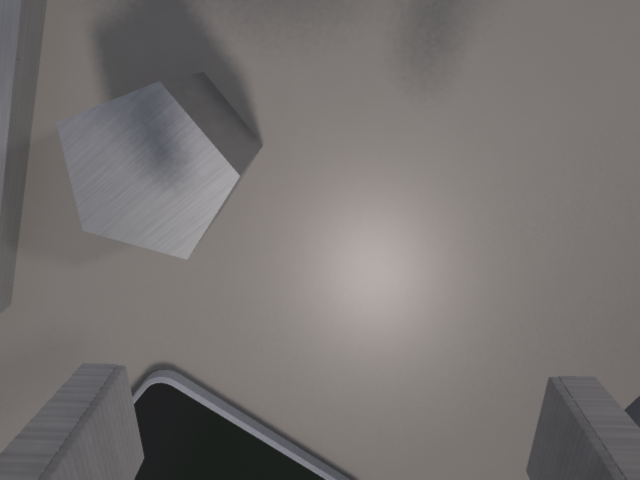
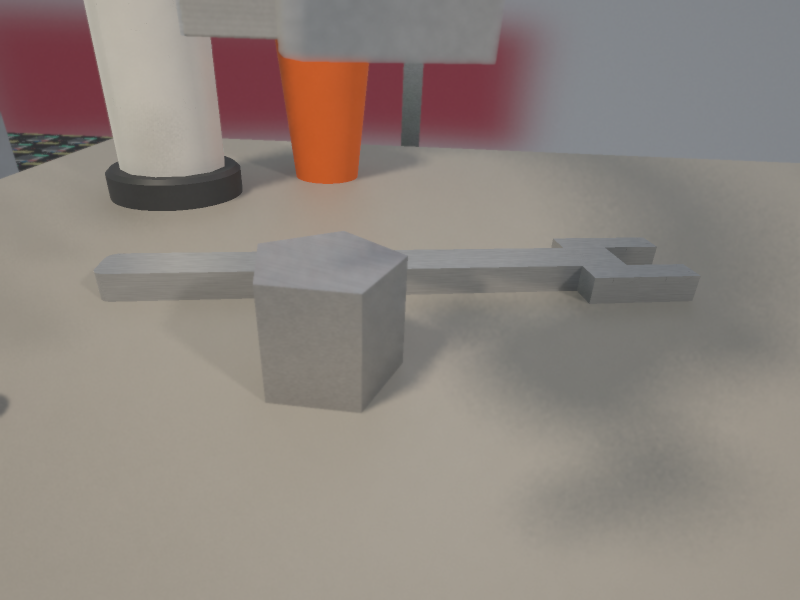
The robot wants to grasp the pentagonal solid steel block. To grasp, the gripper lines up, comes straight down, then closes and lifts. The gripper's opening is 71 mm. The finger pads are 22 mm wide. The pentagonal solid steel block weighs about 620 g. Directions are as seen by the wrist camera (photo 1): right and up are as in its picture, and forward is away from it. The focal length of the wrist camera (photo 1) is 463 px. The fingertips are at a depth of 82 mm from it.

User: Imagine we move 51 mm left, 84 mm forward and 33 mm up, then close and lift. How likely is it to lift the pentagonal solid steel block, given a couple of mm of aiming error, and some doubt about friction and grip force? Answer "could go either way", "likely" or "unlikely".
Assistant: could go either way

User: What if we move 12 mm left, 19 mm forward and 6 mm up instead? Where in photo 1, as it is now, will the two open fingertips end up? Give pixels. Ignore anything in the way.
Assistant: [116, 352] and [438, 360]

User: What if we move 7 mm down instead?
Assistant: [136, 451] and [535, 465]

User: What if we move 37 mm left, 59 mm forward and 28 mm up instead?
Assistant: [92, 249] and [322, 253]

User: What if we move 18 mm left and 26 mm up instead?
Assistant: [37, 269] and [433, 276]

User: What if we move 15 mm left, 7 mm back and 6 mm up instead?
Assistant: [28, 391] and [462, 404]

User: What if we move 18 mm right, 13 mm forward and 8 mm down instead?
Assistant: [247, 427] and [595, 438]
